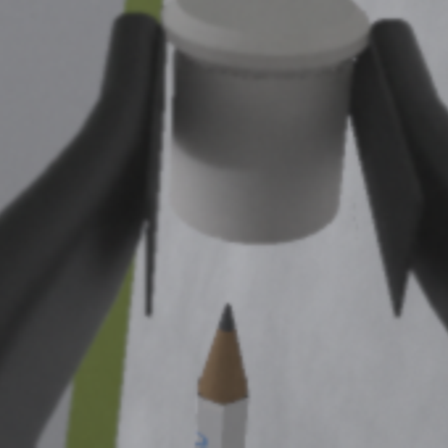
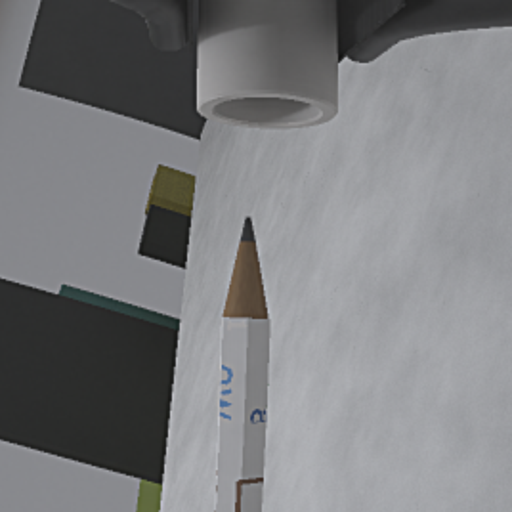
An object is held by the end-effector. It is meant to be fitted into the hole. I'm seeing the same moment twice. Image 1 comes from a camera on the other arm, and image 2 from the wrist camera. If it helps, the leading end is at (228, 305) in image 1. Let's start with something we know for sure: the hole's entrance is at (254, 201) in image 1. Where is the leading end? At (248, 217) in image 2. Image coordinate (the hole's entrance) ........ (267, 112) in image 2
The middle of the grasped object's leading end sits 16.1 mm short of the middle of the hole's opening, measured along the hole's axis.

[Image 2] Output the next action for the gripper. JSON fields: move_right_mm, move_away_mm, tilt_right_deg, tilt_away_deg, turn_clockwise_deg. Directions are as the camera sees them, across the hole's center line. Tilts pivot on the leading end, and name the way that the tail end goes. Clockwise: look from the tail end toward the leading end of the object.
{"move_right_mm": 2.4, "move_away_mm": 0.4, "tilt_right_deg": 0, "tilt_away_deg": 0, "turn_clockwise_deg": 0}
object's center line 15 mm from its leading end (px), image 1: (223, 388)
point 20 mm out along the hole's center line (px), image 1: (245, 327)
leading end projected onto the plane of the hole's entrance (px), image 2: (250, 111)
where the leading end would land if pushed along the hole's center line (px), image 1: (234, 201)
